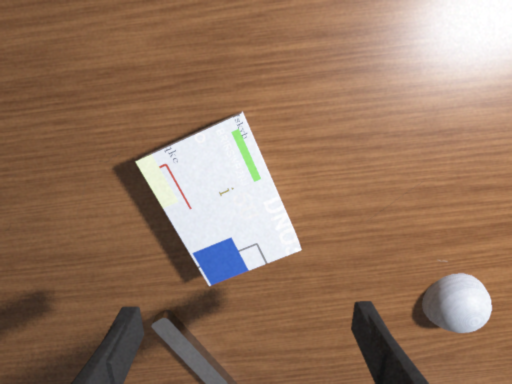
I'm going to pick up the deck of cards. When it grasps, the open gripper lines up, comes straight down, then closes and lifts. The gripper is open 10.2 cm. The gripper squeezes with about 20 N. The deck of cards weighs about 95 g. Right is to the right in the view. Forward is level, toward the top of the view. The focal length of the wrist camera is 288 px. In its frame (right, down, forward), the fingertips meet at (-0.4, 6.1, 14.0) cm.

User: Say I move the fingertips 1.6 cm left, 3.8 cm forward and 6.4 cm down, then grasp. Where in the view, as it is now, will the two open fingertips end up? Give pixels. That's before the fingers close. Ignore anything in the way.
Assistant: (144, 200) and (301, 198)

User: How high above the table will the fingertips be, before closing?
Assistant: 0.7 cm

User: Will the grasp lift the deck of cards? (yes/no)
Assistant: yes

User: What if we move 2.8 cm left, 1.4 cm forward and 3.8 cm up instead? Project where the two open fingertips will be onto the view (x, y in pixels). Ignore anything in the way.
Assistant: (15, 374) and (314, 365)

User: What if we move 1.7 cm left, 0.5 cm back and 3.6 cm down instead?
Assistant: (135, 283) and (303, 279)
